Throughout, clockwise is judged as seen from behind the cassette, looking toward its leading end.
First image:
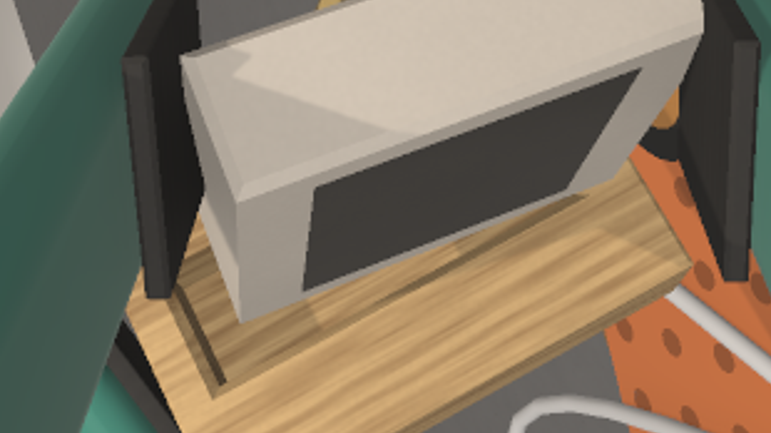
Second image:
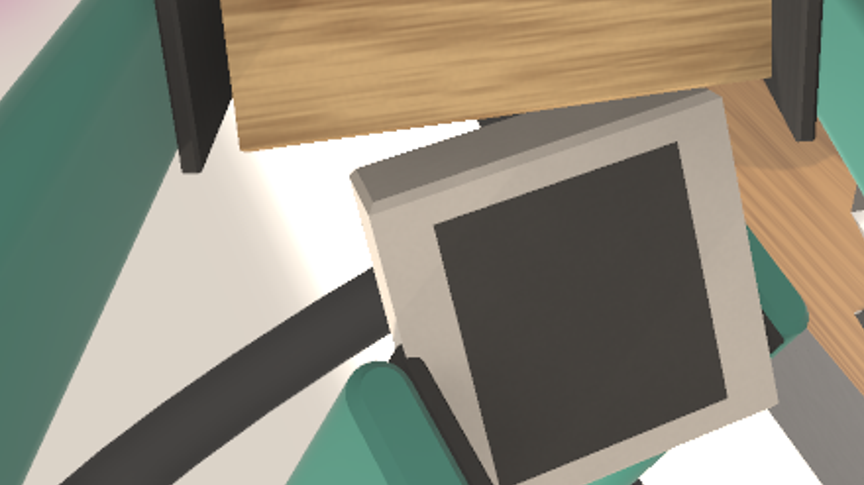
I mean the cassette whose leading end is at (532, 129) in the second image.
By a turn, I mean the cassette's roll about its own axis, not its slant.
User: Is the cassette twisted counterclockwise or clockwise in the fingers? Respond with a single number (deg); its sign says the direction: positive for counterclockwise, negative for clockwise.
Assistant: +22
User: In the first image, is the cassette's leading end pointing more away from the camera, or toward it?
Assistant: away
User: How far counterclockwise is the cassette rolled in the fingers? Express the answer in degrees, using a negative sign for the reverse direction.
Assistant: +22
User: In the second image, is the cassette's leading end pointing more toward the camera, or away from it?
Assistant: toward
